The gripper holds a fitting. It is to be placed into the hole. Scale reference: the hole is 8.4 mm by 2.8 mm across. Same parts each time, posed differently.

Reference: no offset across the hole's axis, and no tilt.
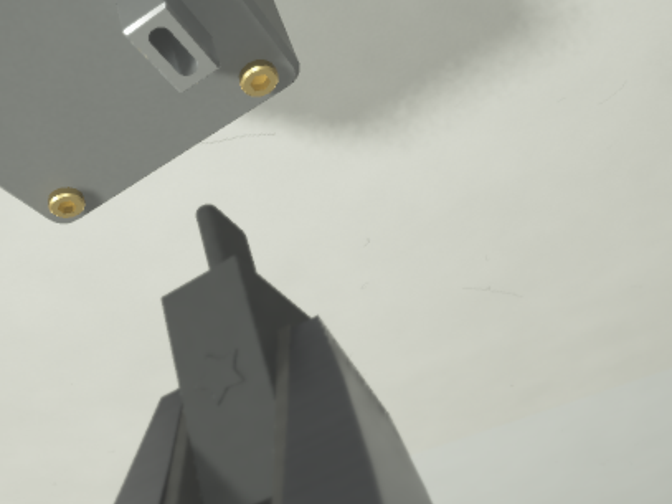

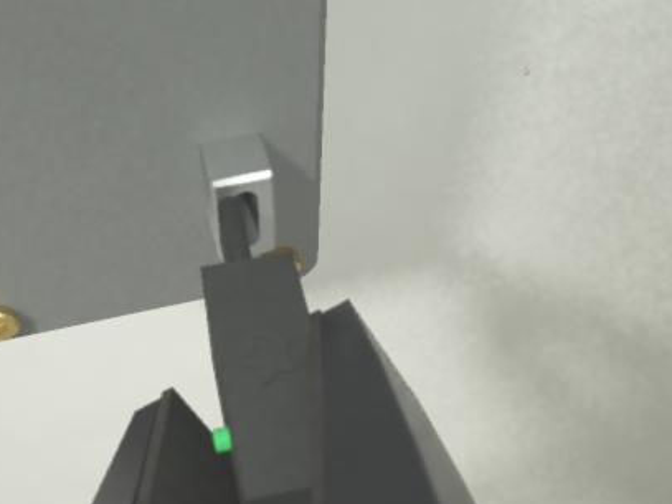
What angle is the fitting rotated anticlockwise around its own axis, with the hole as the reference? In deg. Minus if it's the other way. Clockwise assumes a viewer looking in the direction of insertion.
-1
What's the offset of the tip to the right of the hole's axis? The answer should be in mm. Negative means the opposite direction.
-1.7
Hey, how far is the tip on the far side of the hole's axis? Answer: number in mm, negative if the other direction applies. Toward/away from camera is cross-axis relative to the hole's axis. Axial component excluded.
-1.6
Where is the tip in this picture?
(228, 221)
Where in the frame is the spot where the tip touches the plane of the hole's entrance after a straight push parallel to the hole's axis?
(227, 215)

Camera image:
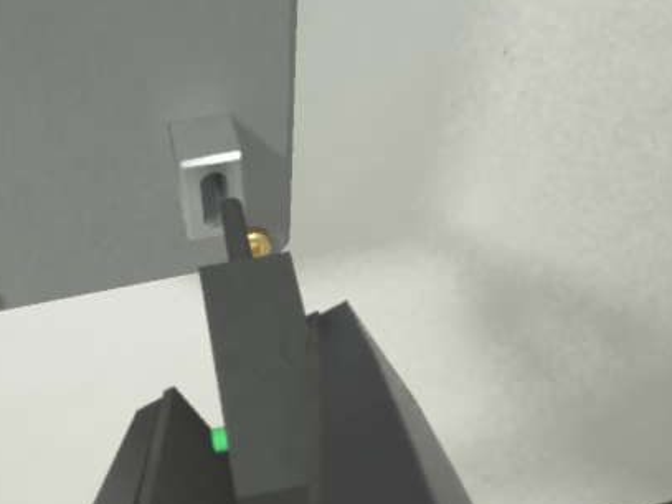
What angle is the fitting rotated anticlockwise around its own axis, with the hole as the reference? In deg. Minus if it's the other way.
3
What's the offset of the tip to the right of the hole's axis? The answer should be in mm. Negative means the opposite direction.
1.2
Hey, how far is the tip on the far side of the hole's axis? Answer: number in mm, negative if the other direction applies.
0.7
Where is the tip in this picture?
(232, 222)
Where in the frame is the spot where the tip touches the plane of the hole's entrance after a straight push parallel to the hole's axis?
(227, 202)

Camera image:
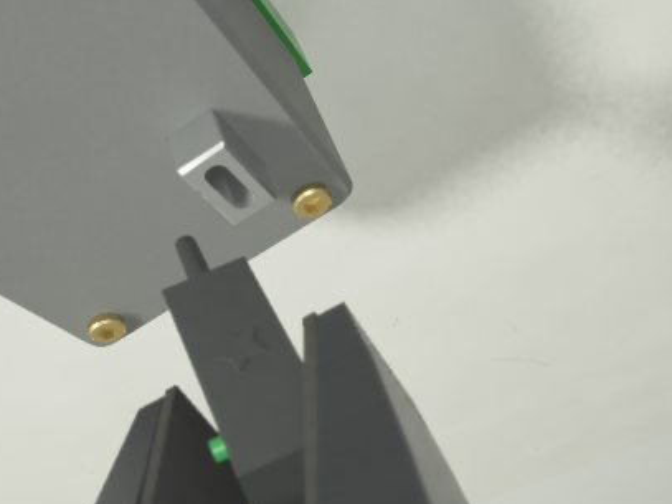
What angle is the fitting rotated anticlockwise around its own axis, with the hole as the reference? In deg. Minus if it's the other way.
-22
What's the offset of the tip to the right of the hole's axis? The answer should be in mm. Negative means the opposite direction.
-6.3
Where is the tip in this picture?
(191, 261)
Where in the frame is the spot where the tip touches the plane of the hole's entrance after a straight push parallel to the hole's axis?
(174, 199)

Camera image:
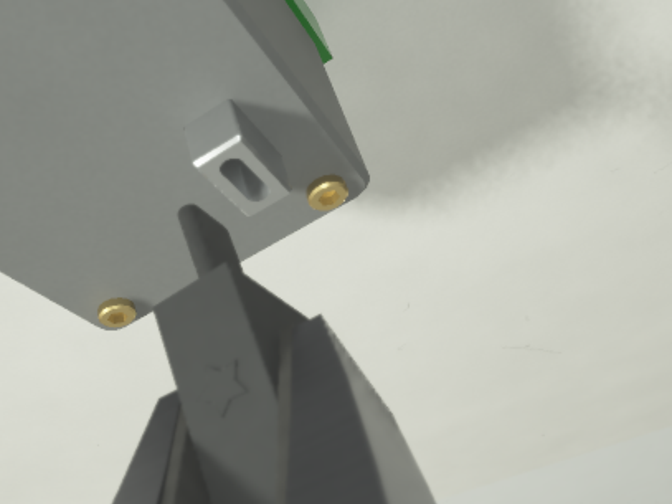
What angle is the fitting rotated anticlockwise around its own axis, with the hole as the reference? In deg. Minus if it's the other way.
0
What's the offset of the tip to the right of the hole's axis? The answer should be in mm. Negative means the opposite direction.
-5.4
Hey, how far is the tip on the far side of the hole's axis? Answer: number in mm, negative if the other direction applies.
-5.5
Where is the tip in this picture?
(202, 221)
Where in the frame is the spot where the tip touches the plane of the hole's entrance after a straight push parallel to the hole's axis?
(187, 159)

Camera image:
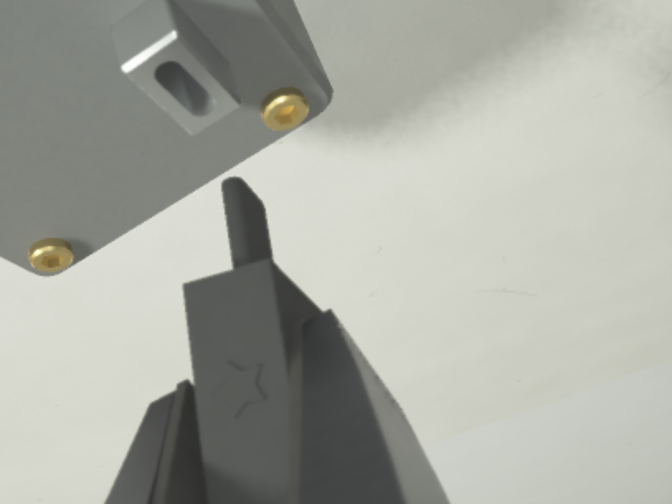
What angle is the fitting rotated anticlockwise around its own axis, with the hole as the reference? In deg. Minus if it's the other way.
-7
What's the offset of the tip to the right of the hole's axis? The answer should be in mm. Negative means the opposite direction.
2.2
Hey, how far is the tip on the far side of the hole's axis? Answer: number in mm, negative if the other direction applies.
6.4
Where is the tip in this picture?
(243, 194)
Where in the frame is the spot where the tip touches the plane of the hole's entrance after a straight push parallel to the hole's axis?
(221, 128)
